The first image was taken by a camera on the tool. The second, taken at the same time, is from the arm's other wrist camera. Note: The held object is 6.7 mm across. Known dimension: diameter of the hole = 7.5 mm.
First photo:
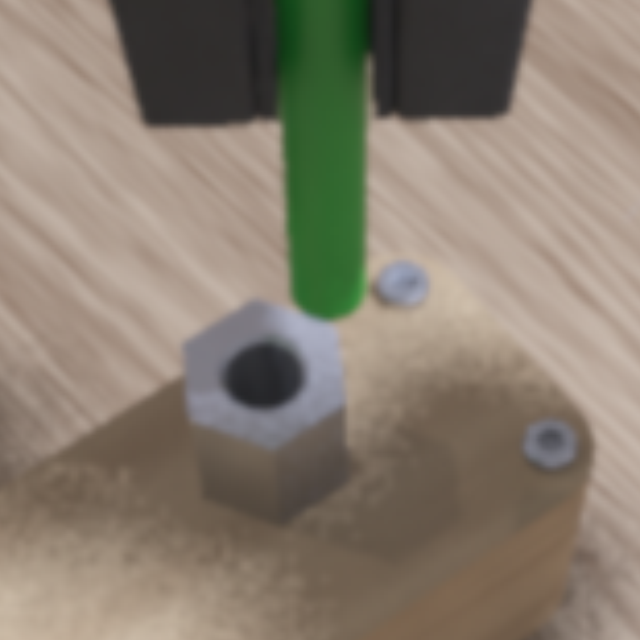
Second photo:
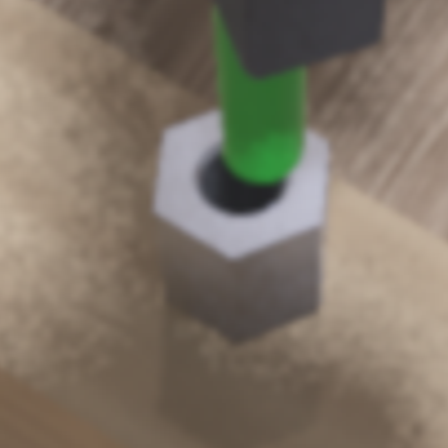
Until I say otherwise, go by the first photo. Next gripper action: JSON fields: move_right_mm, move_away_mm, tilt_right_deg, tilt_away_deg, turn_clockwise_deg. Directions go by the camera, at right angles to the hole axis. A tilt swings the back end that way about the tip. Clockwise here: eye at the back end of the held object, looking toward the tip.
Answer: {"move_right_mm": -6.2, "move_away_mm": 0.2, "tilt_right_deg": -1, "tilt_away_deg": 0, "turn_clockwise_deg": 0}
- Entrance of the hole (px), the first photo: (263,372)
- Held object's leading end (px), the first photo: (327,289)
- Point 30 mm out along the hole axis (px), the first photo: (237,118)
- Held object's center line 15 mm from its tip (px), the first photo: (324,156)
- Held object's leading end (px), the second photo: (263,146)
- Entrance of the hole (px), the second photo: (242,176)
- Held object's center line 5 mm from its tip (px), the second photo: (262,102)
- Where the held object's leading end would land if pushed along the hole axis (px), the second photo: (266,233)
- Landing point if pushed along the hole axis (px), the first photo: (330,370)
